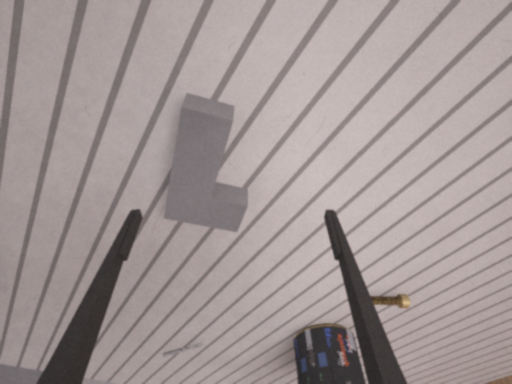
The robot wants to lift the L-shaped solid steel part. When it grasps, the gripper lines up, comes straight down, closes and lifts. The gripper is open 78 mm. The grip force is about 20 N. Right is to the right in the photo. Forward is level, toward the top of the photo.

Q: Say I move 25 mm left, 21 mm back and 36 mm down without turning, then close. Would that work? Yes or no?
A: No

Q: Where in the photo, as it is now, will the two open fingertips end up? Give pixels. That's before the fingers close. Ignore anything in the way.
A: (122, 193) and (262, 193)

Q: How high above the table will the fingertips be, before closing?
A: 22 mm

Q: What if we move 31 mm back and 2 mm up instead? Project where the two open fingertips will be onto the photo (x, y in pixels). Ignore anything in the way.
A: (156, 260) and (316, 259)

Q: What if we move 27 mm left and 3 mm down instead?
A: (80, 208) and (261, 208)

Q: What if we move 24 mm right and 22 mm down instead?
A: (203, 179) and (365, 180)

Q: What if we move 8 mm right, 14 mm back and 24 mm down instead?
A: (175, 197) and (326, 198)

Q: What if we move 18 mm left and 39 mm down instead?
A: (126, 159) and (276, 160)

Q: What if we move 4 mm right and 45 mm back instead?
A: (169, 273) and (319, 272)

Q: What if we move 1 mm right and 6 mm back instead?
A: (148, 222) and (325, 222)

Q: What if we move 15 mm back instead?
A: (149, 235) and (319, 235)
